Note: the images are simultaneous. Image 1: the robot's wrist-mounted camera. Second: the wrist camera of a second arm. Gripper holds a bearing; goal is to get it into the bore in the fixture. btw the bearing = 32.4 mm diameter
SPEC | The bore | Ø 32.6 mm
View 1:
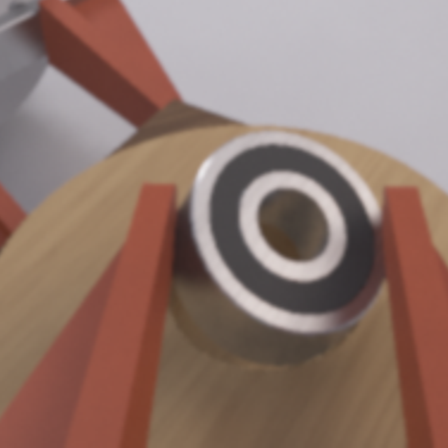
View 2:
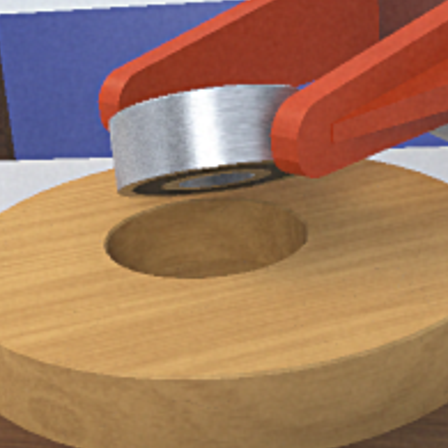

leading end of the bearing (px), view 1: (266, 259)
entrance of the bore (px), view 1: (266, 284)
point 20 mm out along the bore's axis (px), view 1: (267, 186)
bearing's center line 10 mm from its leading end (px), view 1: (289, 229)
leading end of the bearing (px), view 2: (216, 180)
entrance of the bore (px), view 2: (205, 234)
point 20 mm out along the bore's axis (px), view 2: (196, 117)
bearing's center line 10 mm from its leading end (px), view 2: (208, 119)
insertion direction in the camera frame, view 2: [0.10, 0.91, 0.40]
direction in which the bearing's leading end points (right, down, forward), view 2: [0.12, 0.99, -0.08]
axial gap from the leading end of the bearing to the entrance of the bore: 8 mm
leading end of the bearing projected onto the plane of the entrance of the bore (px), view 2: (219, 228)
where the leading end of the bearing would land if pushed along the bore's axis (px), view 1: (265, 300)
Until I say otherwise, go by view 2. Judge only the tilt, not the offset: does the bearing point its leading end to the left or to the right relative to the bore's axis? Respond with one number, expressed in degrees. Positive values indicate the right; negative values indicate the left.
3
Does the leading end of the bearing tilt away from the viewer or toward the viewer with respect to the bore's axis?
toward
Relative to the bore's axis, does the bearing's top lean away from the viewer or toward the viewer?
away
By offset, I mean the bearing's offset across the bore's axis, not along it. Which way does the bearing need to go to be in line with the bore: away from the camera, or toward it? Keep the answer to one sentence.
It needs to go toward the camera.
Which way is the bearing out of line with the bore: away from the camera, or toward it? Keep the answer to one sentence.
It is out of line away from the camera.
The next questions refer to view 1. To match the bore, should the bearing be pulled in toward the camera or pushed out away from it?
Pushed out
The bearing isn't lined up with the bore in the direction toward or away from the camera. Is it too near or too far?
Too near
